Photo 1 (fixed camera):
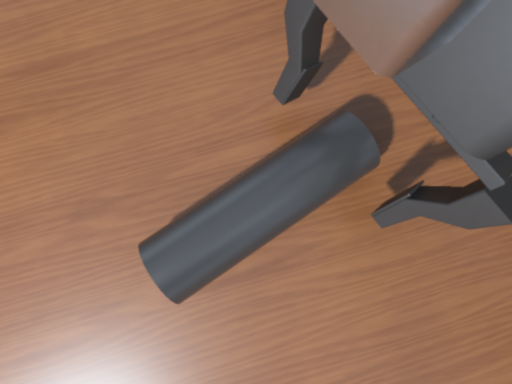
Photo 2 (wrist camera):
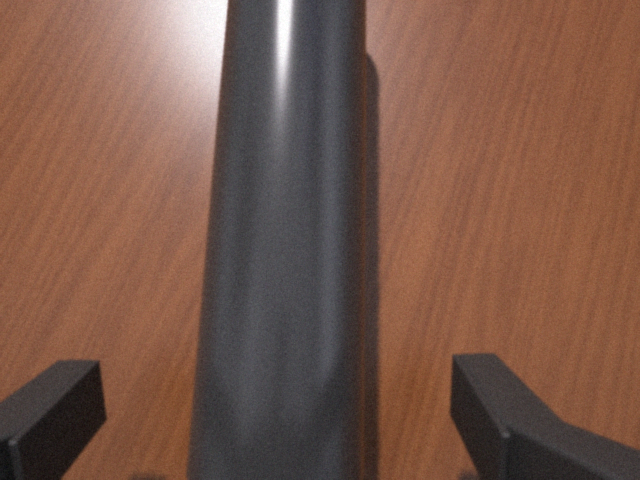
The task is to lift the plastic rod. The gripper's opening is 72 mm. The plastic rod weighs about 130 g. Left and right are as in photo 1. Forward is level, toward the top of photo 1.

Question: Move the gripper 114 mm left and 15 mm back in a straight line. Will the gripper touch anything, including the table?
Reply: Yes
